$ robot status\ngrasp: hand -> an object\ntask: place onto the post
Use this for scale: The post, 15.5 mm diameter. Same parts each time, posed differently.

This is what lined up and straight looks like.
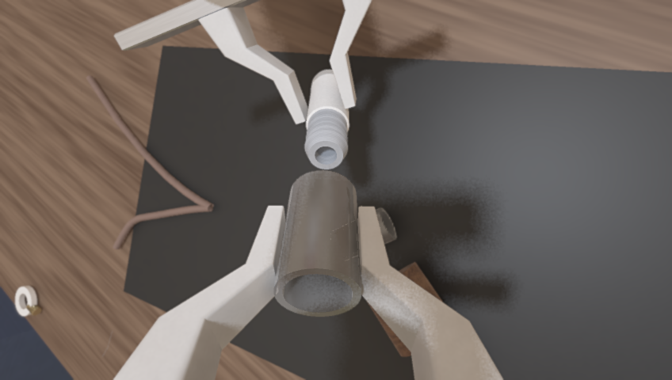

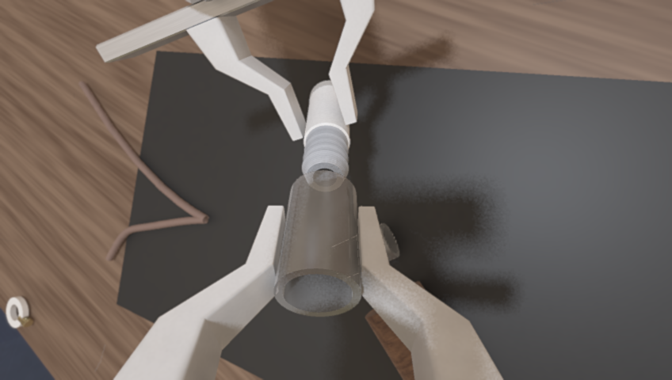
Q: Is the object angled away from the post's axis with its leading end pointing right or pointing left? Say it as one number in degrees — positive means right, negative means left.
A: 0
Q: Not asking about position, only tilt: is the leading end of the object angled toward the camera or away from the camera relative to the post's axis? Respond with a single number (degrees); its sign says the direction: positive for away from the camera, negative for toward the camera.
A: 0
